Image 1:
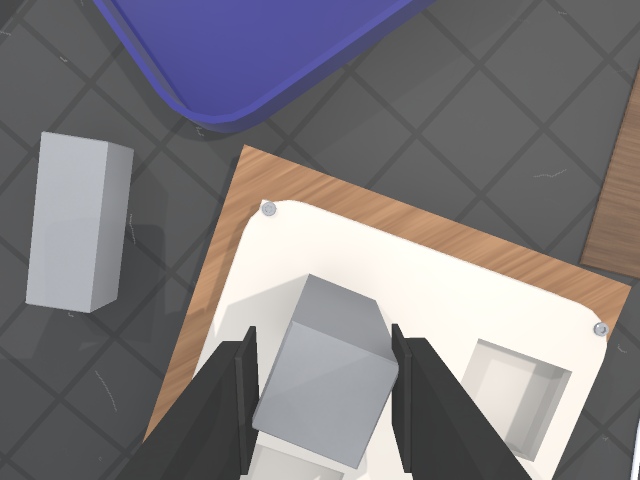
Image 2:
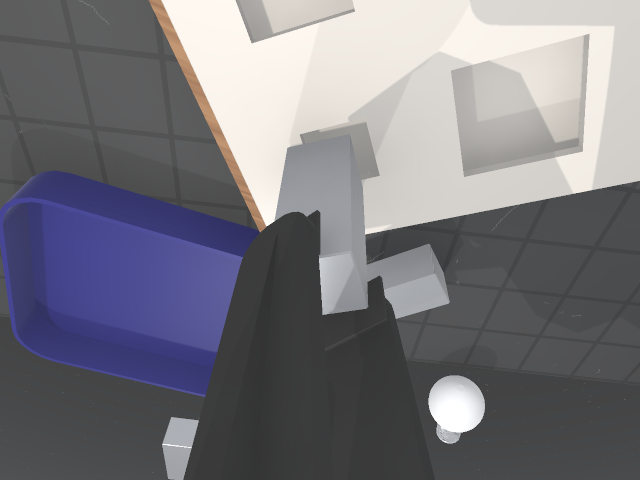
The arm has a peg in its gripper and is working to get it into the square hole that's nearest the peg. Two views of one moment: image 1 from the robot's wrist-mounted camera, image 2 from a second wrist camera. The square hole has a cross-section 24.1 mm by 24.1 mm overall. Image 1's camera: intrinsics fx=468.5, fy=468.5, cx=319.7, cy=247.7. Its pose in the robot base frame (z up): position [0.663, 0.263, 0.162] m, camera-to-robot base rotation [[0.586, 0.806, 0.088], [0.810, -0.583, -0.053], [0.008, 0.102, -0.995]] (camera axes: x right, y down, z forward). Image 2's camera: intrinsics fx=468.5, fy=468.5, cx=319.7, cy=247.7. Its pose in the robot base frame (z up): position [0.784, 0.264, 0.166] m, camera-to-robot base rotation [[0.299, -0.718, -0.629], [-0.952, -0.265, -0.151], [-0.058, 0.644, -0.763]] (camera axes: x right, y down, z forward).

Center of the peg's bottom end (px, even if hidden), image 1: (329, 319)
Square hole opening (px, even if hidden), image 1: (330, 339)
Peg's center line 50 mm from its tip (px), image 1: (326, 375)
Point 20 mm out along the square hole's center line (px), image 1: (332, 359)
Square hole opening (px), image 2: (340, 155)
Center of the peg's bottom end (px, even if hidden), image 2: (326, 167)
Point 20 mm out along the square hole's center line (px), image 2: (339, 185)
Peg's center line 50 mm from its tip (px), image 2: (321, 259)
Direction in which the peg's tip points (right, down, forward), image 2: [0.04, -0.67, 0.74]
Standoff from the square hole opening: 0.7 mm
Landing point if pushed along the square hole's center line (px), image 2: (326, 166)
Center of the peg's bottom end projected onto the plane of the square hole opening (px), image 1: (329, 318)

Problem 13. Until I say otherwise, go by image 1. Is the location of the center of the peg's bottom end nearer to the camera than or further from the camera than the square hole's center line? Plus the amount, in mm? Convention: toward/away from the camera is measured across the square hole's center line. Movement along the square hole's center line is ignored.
Nearer, 6.9 mm

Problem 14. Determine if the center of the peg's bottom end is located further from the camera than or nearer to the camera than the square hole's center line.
Nearer

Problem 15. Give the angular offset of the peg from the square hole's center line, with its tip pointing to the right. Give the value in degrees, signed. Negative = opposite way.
+2

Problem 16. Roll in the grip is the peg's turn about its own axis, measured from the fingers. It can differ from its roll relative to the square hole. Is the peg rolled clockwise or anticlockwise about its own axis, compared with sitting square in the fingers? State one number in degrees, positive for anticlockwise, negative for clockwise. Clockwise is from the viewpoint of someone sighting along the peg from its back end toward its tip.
-23
